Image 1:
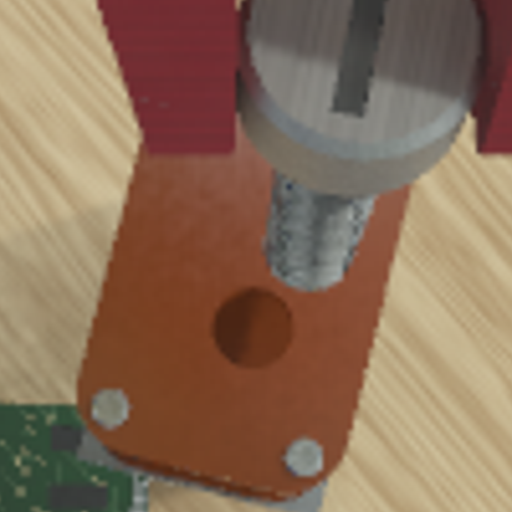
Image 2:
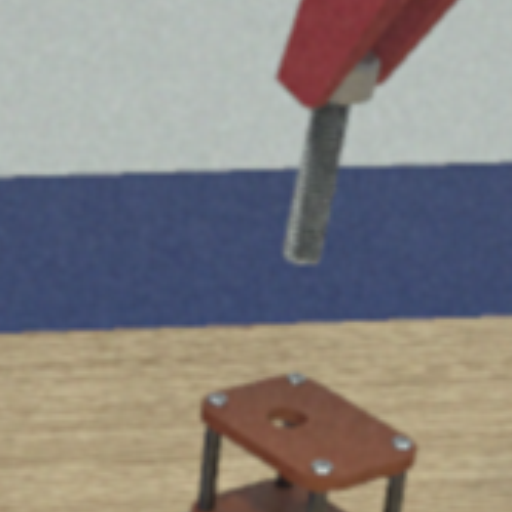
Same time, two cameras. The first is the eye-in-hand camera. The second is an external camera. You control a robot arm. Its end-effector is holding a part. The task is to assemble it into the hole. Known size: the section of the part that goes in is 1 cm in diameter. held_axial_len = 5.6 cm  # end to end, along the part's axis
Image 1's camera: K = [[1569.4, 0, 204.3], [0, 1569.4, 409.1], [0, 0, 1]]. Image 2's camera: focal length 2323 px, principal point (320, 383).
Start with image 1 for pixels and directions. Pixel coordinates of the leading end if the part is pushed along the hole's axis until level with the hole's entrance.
(285, 317)
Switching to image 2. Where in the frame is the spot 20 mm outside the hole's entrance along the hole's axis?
(295, 349)
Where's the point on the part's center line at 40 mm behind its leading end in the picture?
(330, 112)
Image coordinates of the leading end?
(301, 256)
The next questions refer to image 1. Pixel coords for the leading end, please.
(308, 248)
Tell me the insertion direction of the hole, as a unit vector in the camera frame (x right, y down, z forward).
[0.00, 0.09, 1.00]
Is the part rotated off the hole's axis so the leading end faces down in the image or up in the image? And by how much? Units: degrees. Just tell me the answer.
Down, 5 degrees
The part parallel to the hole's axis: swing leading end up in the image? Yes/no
Yes
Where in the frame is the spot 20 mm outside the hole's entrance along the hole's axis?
(258, 304)
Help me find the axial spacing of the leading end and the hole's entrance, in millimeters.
49 mm
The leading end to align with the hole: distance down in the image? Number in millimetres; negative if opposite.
2
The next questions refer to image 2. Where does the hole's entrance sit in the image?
(286, 417)
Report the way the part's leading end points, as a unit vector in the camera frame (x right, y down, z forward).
[-0.18, 0.86, 0.48]
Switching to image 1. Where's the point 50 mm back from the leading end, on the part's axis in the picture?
(355, 64)
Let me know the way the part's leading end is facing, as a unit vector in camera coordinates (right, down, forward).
[-0.01, 0.18, 0.98]
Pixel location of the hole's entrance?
(253, 328)
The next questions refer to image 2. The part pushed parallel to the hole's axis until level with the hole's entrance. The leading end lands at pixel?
(281, 424)
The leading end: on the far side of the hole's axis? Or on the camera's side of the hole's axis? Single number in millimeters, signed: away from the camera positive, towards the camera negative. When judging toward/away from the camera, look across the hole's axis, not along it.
-5
